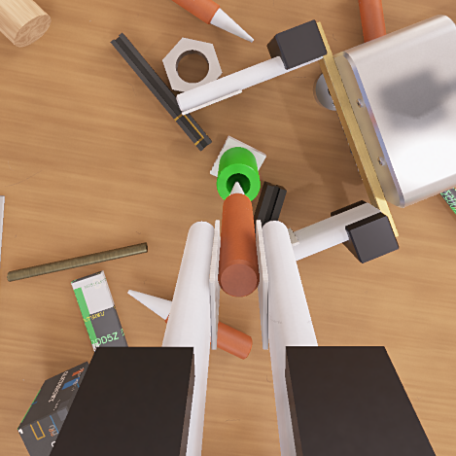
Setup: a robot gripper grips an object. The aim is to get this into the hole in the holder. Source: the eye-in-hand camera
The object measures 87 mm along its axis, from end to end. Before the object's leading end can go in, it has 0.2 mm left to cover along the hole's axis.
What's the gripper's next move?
It's lined up and straight, so slide it straight in.
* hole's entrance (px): (238, 184)
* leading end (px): (236, 184)
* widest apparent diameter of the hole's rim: 25 px
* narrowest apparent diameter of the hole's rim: 23 px
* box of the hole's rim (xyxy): [226, 173, 250, 196]
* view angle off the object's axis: 21°
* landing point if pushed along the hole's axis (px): (236, 183)
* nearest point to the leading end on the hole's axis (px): (238, 184)
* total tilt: 0°
